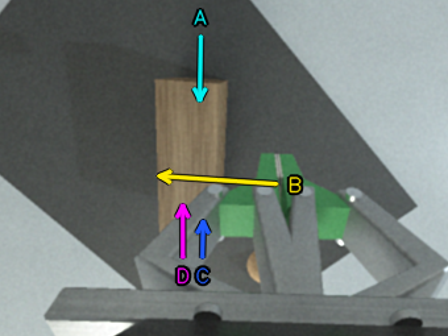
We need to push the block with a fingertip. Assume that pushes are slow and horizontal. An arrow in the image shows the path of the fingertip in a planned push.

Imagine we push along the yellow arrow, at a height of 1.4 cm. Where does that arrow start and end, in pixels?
From (276, 183) to (159, 176)

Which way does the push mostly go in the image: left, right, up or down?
left

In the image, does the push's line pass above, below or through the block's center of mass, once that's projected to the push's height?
Below it

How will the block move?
It slides, and turns clockwise by about 60° (seen from above).
